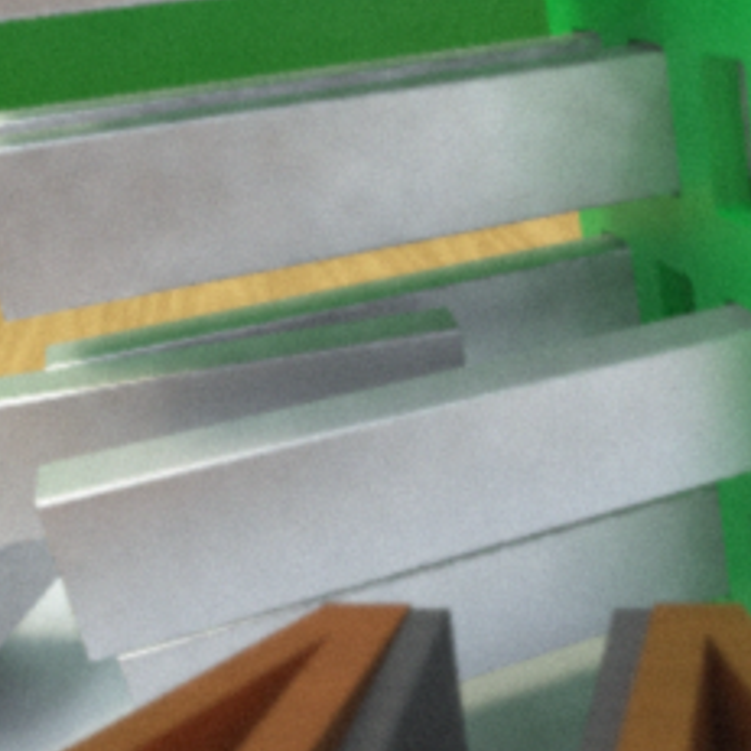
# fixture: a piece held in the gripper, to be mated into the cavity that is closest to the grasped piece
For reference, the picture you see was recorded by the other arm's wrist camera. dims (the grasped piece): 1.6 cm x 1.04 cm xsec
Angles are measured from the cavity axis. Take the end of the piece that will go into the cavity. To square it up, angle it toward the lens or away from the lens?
Away from the lens

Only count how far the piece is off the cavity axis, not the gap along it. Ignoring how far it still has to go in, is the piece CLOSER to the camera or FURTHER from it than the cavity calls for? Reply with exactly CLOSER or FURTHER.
FURTHER

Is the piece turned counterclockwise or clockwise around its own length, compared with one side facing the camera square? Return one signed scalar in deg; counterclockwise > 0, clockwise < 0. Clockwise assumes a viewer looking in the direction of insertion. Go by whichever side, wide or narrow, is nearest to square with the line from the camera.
-19

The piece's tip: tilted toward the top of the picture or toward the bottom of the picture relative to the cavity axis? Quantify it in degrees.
4° down

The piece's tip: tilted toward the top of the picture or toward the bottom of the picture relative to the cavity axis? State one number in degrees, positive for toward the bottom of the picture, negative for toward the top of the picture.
4

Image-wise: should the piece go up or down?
Down

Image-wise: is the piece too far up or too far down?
Too far up

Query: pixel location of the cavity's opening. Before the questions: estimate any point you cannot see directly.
(681, 335)

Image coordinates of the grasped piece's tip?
(464, 380)

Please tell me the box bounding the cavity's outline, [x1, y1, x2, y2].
[655, 258, 708, 414]

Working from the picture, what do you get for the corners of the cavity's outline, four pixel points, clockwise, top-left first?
(655, 258), (691, 278), (708, 414), (672, 387)

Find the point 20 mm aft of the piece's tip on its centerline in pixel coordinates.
(289, 410)

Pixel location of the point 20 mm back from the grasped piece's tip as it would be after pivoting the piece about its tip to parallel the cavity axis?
(291, 421)
